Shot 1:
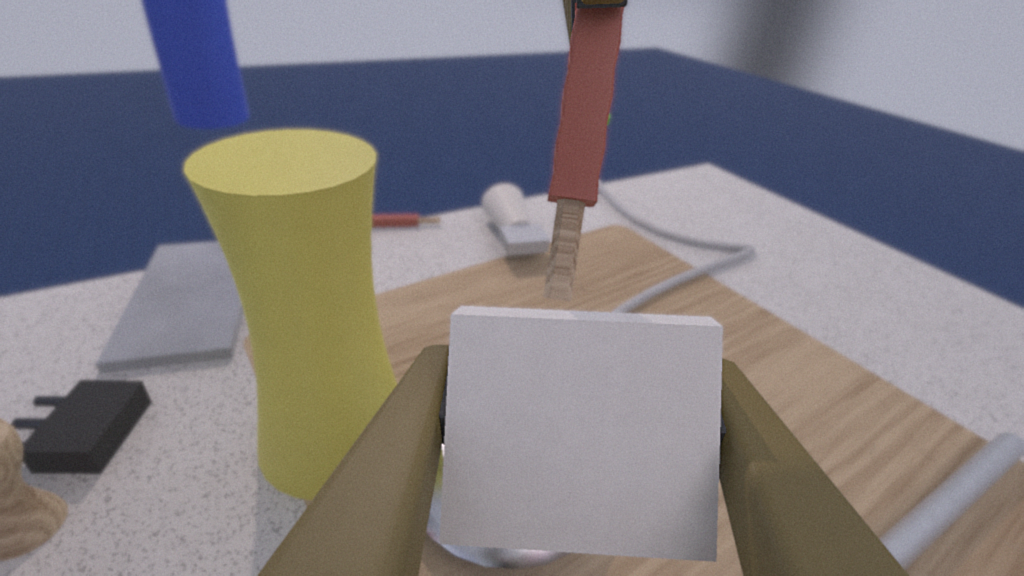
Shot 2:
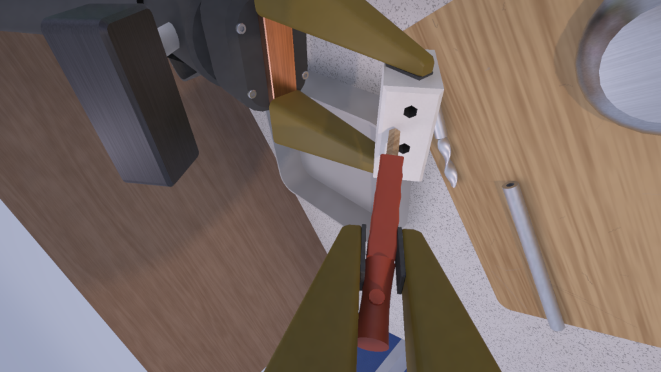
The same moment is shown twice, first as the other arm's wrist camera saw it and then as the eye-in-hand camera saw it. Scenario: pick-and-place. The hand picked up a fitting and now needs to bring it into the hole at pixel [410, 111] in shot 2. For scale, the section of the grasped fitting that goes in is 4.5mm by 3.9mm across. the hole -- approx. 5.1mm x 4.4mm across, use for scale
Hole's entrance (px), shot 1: (509, 308)
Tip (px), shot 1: (557, 299)
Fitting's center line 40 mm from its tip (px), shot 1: (593, 48)
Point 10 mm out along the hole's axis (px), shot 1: (512, 249)
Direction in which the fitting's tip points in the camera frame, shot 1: [-0.14, 0.99, 0.02]
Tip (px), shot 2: (394, 132)
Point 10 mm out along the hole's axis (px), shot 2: (411, 127)
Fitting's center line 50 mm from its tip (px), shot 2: (380, 255)
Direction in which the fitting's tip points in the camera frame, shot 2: [0.19, -0.73, 0.65]
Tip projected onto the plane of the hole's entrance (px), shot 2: (394, 130)
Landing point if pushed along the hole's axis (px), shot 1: (556, 310)
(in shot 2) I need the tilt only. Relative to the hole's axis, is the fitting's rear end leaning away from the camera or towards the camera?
Away
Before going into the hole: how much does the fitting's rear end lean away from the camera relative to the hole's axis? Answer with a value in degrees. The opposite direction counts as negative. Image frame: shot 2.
5
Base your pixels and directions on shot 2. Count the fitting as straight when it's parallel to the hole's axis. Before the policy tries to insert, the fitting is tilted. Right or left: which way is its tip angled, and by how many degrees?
Right, 4 degrees
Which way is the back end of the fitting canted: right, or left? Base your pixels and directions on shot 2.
It's canted left.
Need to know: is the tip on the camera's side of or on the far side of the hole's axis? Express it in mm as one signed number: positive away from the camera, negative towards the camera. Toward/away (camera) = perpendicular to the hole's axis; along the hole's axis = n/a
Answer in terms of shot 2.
6.9
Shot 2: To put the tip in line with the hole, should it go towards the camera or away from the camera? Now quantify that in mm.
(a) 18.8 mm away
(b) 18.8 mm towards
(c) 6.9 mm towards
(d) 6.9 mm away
c
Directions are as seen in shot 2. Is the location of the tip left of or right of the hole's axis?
Left
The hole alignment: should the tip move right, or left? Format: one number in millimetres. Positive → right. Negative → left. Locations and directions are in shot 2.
5.7
